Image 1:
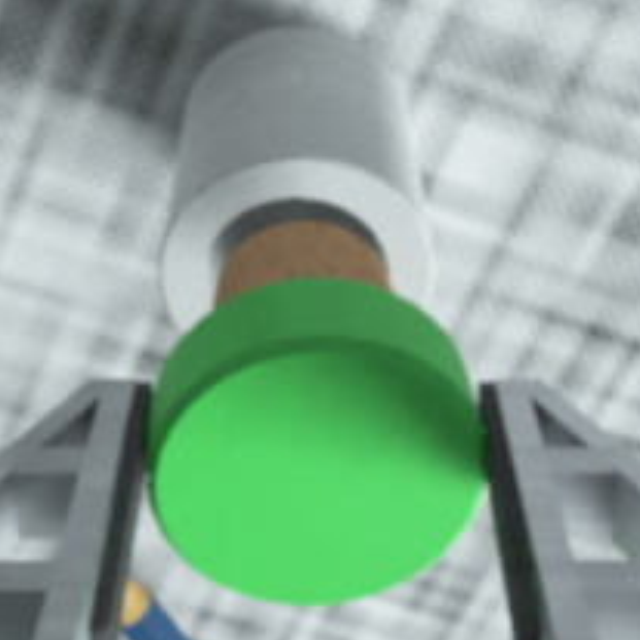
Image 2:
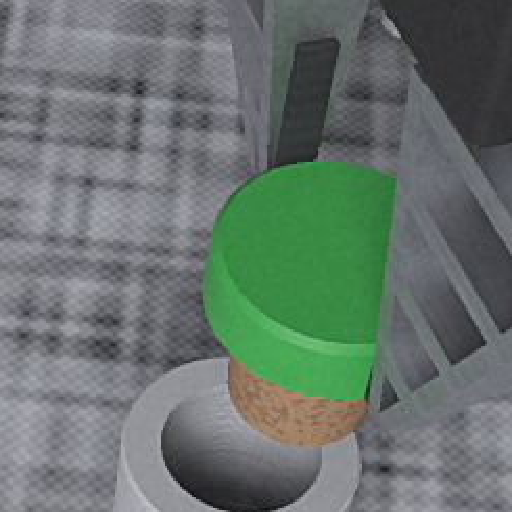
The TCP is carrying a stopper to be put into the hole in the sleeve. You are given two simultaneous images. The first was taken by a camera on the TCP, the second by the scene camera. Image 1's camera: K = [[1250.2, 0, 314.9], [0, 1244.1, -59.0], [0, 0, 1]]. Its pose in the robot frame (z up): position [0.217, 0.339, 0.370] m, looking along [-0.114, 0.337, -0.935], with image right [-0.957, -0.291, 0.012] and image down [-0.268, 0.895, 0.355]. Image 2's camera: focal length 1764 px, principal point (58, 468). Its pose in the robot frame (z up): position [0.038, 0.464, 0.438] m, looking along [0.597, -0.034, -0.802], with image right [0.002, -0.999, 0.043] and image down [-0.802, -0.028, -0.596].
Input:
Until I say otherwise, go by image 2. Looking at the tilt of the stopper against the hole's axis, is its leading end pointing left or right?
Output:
Left
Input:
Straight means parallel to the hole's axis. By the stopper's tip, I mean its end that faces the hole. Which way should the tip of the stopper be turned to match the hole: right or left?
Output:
Right
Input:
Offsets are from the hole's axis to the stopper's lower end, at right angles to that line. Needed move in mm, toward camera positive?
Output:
2.6 mm
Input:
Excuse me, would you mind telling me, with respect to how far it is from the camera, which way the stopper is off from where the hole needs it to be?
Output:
Too far from the camera
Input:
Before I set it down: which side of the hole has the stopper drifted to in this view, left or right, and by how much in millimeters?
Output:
Right, 5.9 millimeters
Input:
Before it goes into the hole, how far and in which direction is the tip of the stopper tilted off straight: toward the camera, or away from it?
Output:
2.2° away from the camera
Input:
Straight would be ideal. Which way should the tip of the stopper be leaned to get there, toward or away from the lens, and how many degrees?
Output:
Toward the lens, 2.2°
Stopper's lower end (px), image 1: (302, 296)
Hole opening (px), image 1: (296, 276)
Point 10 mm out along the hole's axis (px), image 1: (296, 328)
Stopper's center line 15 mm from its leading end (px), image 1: (310, 385)
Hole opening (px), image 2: (241, 447)
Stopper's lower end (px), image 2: (298, 386)
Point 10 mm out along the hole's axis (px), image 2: (250, 403)
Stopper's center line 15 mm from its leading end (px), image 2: (319, 317)
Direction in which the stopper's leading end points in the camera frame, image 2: [-0.07, 0.56, 0.83]
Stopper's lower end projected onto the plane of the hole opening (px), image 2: (285, 442)
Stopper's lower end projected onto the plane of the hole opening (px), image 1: (302, 233)
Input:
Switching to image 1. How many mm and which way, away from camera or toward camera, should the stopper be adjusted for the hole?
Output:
6.4 mm away from the camera.
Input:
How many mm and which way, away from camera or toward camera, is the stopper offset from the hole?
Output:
6.4 mm toward the camera.
